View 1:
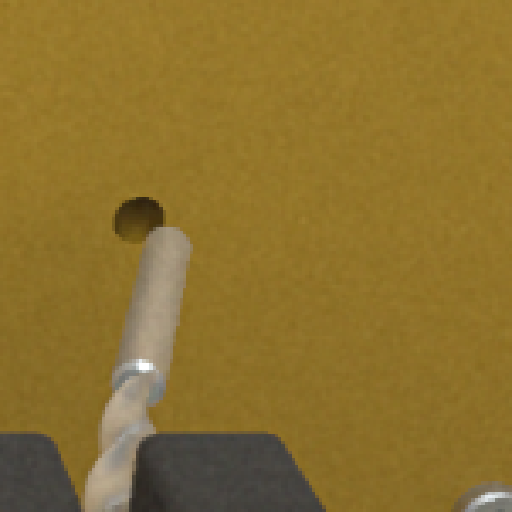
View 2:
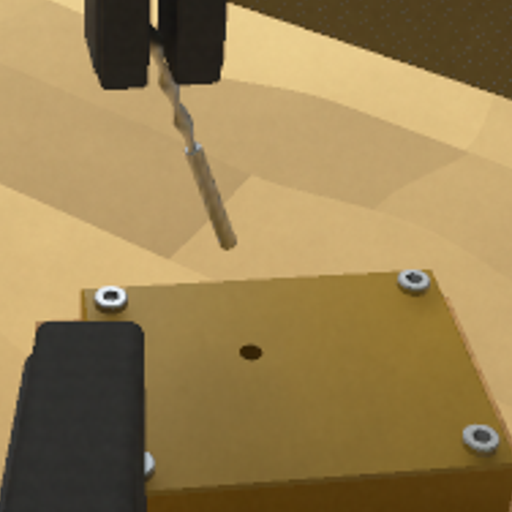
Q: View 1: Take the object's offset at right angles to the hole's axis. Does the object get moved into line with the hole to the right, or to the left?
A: right
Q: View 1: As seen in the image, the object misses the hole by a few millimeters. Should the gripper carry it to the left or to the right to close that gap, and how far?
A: To the right, 3.9 mm
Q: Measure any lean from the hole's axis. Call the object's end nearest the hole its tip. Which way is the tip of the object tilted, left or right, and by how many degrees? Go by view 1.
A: Right, 20 degrees
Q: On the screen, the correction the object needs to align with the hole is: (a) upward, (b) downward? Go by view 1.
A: (b) downward
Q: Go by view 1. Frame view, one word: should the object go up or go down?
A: down
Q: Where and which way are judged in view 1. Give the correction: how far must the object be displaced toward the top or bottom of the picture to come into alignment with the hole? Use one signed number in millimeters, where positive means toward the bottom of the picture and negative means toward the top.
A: +7.1 mm
